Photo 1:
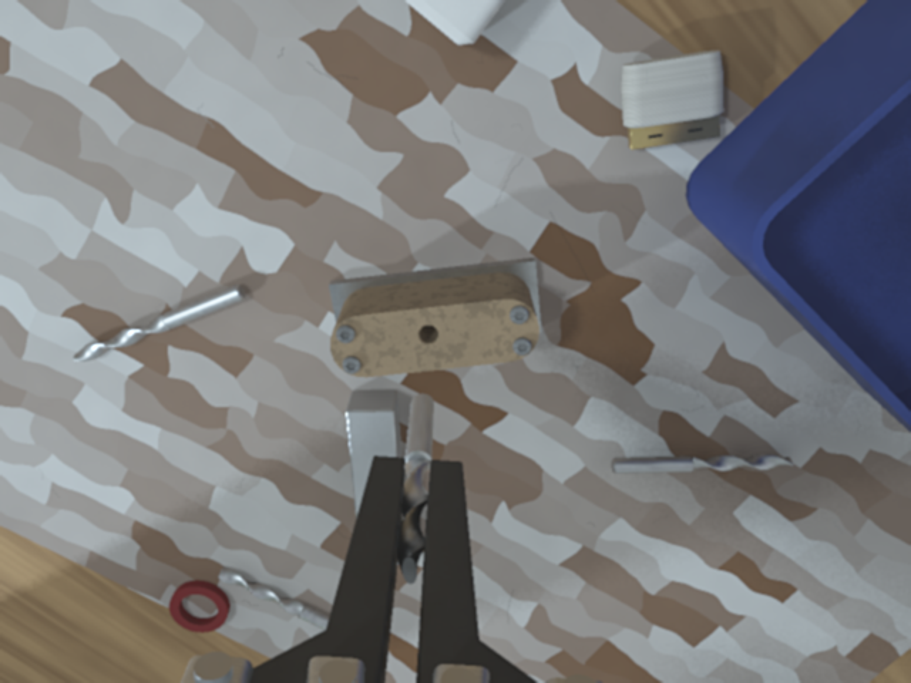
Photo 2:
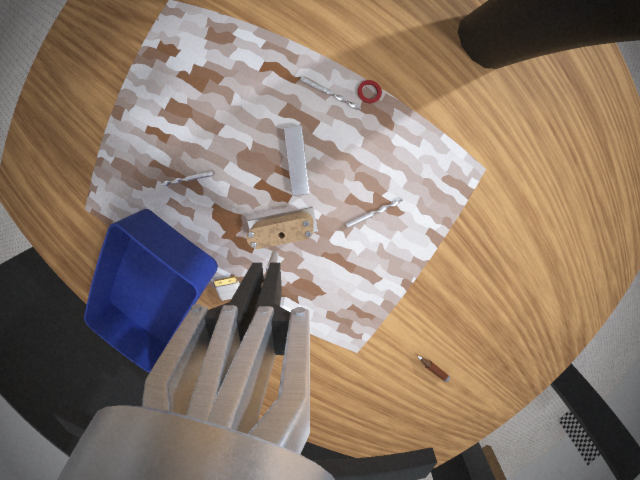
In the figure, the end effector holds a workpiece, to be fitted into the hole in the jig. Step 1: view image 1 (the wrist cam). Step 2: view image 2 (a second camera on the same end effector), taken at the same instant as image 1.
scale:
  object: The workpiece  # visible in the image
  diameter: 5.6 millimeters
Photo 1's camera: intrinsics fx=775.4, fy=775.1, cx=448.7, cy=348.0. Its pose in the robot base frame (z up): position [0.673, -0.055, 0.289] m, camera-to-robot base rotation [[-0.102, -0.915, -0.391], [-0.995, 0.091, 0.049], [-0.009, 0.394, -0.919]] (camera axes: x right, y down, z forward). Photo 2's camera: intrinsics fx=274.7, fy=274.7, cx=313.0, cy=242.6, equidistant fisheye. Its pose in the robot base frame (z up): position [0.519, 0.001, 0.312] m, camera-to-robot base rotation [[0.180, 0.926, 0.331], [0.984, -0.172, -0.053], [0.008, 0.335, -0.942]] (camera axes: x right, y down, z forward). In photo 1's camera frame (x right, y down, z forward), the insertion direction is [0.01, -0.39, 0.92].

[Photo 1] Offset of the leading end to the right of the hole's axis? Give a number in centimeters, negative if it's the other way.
0.00
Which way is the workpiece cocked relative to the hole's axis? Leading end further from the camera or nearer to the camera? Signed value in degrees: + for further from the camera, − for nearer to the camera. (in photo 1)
1
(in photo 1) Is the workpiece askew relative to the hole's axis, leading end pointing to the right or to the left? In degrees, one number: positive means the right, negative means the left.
0
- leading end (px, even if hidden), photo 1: (422, 403)
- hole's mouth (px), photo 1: (428, 334)
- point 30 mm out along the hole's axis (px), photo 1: (424, 378)
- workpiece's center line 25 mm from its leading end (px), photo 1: (418, 456)
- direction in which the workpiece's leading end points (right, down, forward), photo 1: [0.00, -0.38, 0.92]
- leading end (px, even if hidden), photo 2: (275, 253)
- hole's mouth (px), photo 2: (281, 235)
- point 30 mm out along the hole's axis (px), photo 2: (277, 247)
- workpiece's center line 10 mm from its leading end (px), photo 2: (273, 259)
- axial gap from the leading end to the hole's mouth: 4.39 cm
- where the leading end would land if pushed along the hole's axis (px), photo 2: (281, 235)
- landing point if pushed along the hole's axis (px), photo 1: (428, 334)
